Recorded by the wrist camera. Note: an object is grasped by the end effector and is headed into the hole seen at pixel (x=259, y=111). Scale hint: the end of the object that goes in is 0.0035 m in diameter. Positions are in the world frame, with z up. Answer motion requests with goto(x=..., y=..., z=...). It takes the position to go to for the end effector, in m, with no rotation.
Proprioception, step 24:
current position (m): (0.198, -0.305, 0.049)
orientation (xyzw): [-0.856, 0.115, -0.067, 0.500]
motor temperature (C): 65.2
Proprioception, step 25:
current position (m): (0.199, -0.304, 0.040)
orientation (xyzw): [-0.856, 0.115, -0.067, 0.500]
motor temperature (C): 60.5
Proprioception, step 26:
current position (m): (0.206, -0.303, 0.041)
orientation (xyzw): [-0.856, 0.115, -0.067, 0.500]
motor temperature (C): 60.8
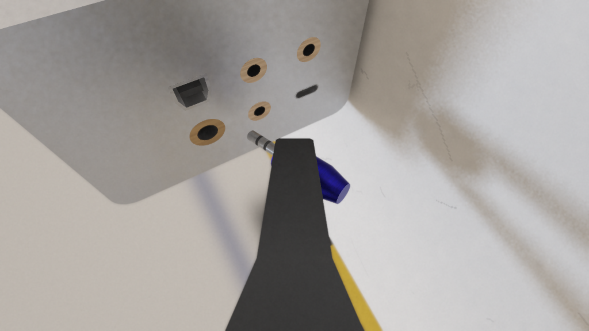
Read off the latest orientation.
[-0.856, 0.115, -0.067, 0.500]
